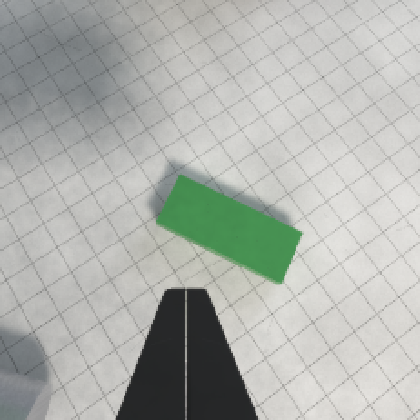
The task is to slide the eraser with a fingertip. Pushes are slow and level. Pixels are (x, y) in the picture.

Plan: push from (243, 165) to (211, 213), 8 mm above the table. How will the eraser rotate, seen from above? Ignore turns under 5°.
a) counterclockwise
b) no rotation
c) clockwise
a
